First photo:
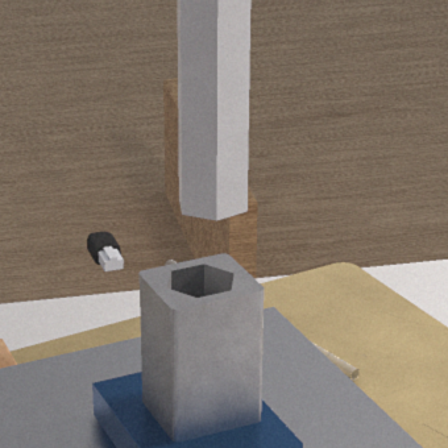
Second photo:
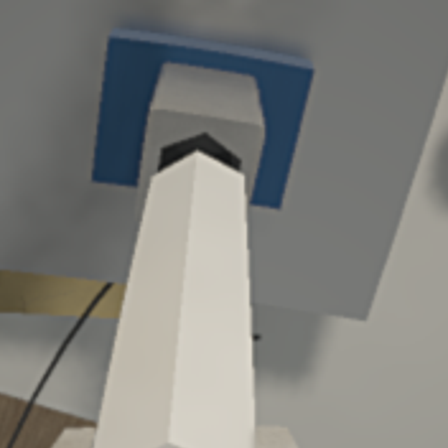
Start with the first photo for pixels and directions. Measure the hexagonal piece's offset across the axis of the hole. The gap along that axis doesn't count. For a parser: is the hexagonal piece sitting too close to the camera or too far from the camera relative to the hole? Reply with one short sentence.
It is too far from the camera.

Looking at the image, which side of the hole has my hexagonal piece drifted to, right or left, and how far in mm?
Right, 4.3 mm

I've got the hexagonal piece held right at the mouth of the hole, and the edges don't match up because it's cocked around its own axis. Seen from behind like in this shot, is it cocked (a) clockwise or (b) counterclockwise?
b

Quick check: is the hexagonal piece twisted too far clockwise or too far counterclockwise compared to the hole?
counterclockwise

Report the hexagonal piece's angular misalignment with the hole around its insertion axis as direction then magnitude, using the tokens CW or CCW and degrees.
CCW 11
